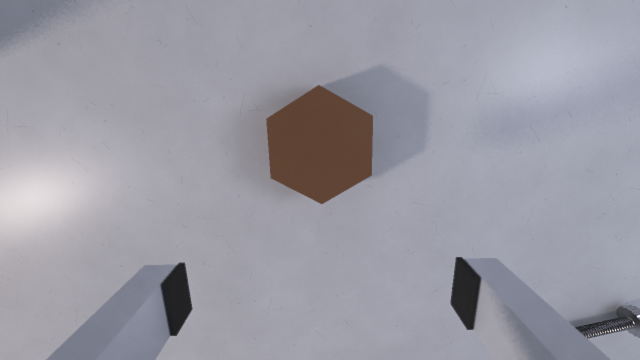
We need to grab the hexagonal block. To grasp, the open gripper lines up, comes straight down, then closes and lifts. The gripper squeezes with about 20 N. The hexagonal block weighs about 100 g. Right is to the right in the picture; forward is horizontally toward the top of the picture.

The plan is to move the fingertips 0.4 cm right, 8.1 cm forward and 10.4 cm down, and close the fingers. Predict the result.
It slips out as the fingers close.

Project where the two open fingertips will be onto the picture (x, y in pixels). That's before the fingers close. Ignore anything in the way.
(247, 79) and (401, 76)

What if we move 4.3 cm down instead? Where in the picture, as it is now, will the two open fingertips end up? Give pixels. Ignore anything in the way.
(224, 235) and (416, 231)

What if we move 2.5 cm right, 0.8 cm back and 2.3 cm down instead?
(265, 270) and (481, 265)

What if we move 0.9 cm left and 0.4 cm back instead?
(168, 294) and (429, 289)

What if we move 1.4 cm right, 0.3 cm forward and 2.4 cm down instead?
(241, 247) and (460, 242)

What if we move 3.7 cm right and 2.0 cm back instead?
(287, 329) and (536, 324)
